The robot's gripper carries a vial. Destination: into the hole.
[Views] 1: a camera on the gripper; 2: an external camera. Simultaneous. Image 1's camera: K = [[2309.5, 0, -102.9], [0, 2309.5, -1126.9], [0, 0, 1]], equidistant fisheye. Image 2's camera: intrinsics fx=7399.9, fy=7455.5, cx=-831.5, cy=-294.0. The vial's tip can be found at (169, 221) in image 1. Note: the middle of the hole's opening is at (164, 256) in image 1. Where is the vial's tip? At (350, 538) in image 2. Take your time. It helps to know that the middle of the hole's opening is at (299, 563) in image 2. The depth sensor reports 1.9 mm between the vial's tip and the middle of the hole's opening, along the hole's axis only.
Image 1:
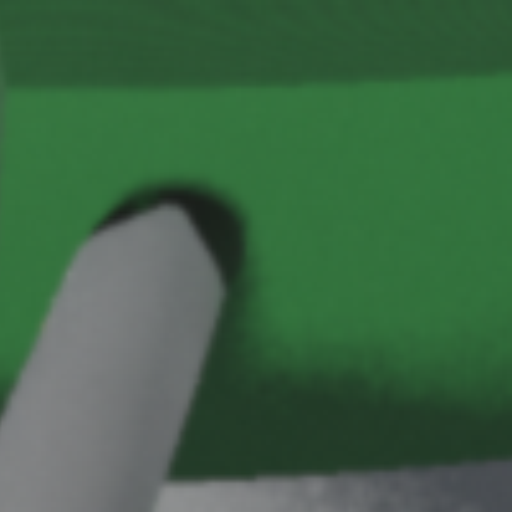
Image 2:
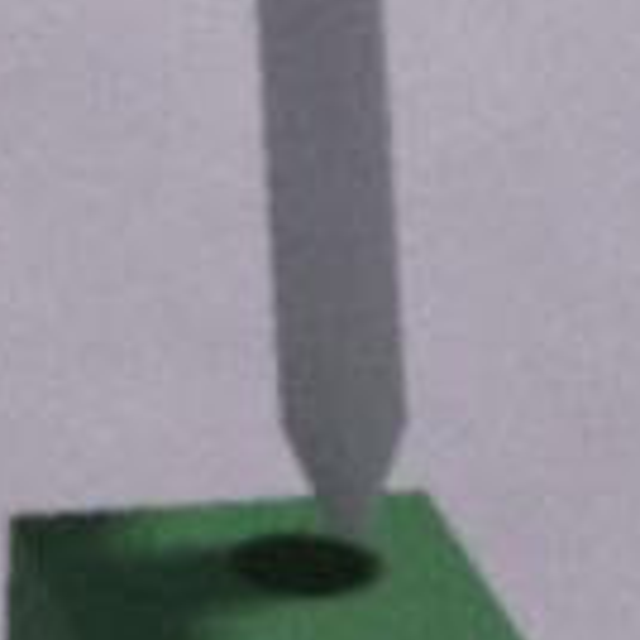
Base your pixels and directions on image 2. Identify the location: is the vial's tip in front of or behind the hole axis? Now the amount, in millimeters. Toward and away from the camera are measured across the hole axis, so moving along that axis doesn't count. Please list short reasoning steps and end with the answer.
Image 2: tip at (350, 538), hole at (299, 563)
Image 1: tip at (169, 221), hole at (164, 256)
Let g be the gap along the axis, d the offset away from image 2's camera, and s the offset to the right in image 2
s ≈ 4.0 mm
In image 2 it looks 2.4 mm out along the axis: 0.9 g + 0.44 d = 2.4
In image 1 it looks 1.1 mm across the axis (right is positive): -0.82 d + 0.58 s = 1.1
Solving: g = 1.9 mm, d = 1.5 mm
=> 1.5 mm behind

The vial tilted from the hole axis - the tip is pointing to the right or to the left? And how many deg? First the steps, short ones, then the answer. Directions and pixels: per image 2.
Tip at (350, 538)
30 mm back along its center line: (329, 172)
If it were straight, that would be at (369, 201)
The difference has a component of 41.6 px to the left
At about 12.42 px/mm, that's 41.6 / 12.42 = 3.3 mm
Its rear end leans asin(3.3 / 30) = 6° that way, so its tip points to the right
=> 6 deg right

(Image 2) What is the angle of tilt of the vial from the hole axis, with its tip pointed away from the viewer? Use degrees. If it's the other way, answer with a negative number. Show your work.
If it were straight, the vial would be seen about 64° from end-on
It's seen about 81° from end-on
Its rear end leans 81 - 64 = 17° away from the viewer, so its tip points toward the viewer
=> -17

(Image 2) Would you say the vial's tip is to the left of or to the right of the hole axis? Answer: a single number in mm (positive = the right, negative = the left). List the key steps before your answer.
Tip at (350, 538), hole at (299, 563)
Gap along the axis ≈ 1.9 mm
Pushed straight in, it lands at (349, 559)
Its miss has a component of 49.2 px to the right
Scale that way ≈ 12.3 px/mm
Offset = 49.2 / 12.3 = 4.0 mm
=> 4.0
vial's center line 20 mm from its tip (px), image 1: (113, 370)
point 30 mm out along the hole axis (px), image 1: (236, 493)
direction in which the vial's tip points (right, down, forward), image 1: [0.28, 0.05, 0.96]
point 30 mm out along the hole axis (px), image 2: (317, 227)
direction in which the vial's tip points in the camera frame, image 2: [0.06, 1.00, 0.03]
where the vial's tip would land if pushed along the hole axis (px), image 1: (165, 208)

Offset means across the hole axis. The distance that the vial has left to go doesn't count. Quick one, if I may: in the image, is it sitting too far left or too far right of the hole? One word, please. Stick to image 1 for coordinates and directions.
right

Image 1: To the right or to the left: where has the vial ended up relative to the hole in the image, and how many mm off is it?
To the right, 1.1 mm
